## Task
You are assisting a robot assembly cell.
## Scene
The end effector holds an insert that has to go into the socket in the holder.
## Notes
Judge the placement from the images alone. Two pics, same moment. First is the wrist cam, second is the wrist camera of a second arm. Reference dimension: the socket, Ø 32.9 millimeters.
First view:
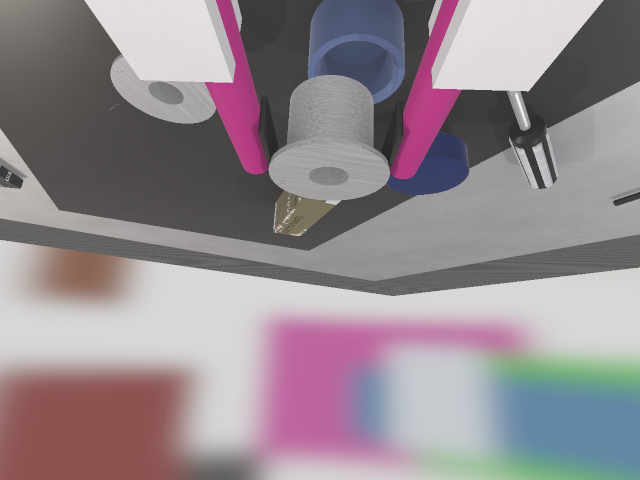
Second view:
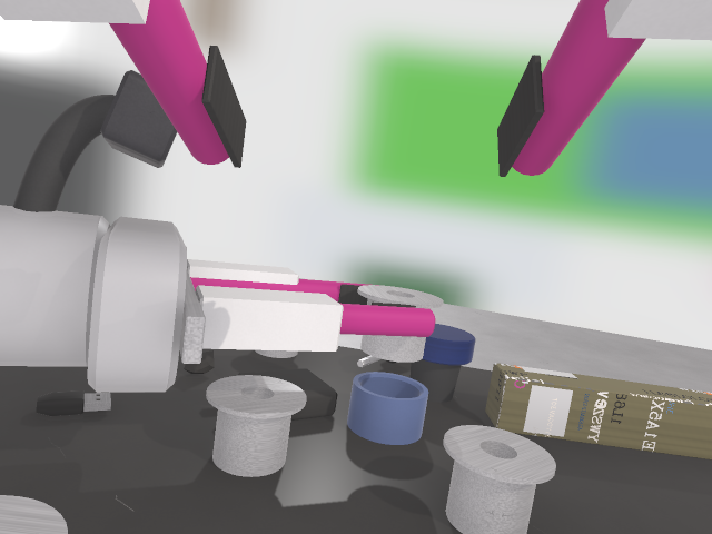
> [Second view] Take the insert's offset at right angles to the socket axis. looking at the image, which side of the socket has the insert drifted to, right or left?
left

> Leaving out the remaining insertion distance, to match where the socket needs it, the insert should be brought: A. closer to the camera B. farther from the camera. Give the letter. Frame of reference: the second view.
B
